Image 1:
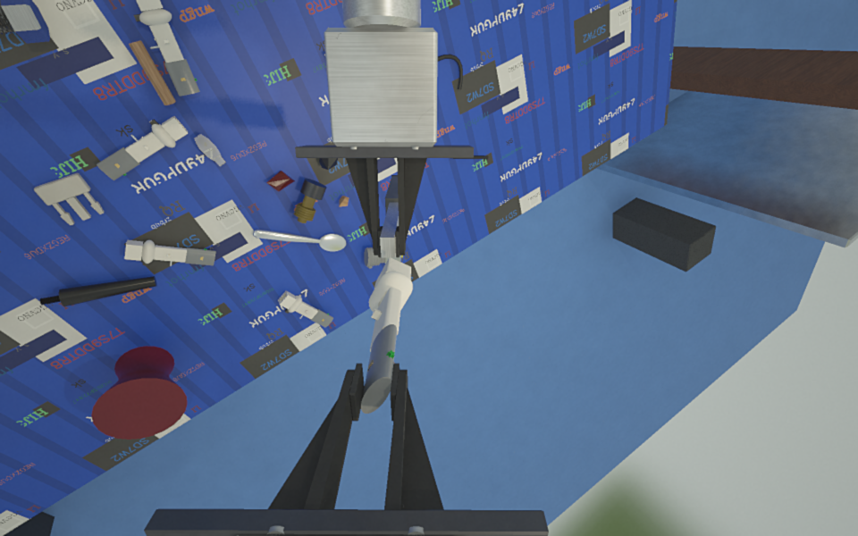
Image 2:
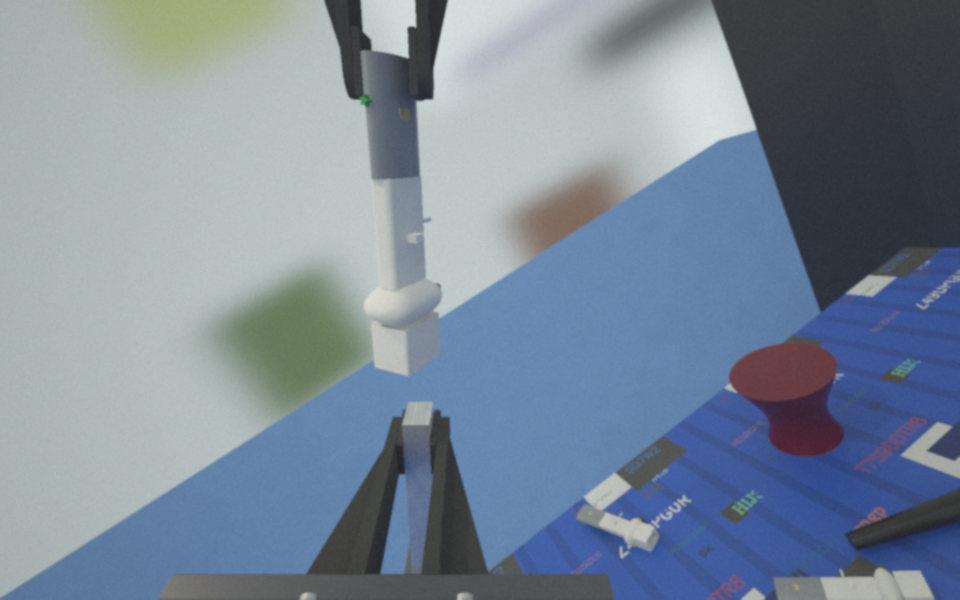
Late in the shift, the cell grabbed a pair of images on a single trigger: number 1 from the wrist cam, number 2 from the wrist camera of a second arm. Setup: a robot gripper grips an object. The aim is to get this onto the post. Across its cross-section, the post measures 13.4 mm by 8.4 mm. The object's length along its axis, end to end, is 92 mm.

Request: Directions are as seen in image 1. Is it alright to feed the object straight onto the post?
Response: No. Turn the object 28° counterclockwise, as seen from its rear end. Shift the object 6.2 mm left and 9.8 mm toward the camera. Then guide it straight on.
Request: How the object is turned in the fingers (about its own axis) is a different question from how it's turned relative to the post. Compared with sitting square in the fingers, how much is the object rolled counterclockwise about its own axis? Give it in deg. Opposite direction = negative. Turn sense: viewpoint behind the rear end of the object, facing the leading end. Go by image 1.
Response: -28
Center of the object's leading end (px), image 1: (393, 275)
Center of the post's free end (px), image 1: (387, 247)
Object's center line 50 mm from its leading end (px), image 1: (385, 327)
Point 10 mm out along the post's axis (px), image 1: (386, 255)
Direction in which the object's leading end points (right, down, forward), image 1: [-0.01, -0.48, 0.88]
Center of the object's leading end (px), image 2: (408, 360)
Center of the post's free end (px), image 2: (418, 413)
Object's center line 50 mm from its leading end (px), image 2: (399, 212)
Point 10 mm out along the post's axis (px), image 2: (416, 386)
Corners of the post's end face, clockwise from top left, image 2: (408, 402), (433, 402), (428, 425), (402, 425)
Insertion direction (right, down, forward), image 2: [0.00, 0.95, 0.32]
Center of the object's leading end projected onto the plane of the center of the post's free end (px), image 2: (410, 395)
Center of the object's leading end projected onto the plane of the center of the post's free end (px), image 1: (395, 264)
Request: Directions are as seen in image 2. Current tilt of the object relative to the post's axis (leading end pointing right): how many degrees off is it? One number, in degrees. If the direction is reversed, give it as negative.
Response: 0
